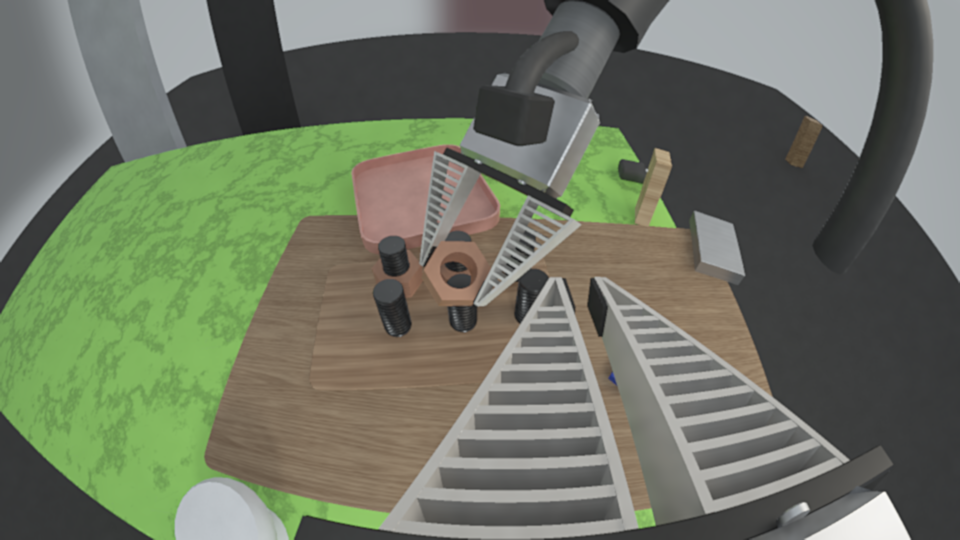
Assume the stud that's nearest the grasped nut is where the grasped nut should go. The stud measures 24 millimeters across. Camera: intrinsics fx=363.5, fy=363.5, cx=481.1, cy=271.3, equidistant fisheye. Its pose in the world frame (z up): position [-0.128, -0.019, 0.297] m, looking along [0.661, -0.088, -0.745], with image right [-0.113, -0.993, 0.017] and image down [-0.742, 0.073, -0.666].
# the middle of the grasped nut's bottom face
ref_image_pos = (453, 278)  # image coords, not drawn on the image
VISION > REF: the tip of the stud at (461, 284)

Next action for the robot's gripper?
Swing the grasped nut's top 10 degrees left and 27 degrees farther from the camera, pivoting on its lower end. Shift the grasped nut 0.0054 m right and 0.0054 m farther from the camera. Then slide it straight on.

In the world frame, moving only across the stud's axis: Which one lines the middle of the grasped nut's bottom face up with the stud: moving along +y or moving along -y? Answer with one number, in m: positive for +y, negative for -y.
-0.0056

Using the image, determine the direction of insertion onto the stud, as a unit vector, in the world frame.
[0.00, 0.00, -1.00]

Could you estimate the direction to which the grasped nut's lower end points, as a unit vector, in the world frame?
[0.45, 0.17, -0.88]
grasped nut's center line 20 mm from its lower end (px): (458, 270)
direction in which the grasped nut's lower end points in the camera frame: [-0.23, 0.26, 0.94]
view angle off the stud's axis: 40 degrees
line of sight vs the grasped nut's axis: 17 degrees
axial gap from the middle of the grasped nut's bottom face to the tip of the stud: 0.0140 m
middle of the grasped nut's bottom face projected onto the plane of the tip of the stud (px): (454, 290)
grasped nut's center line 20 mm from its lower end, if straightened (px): (452, 257)
